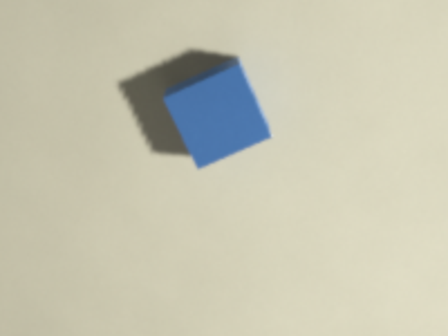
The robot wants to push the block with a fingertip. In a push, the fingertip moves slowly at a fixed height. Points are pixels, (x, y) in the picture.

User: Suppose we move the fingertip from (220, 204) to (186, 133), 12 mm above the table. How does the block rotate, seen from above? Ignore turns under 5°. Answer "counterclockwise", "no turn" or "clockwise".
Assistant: clockwise
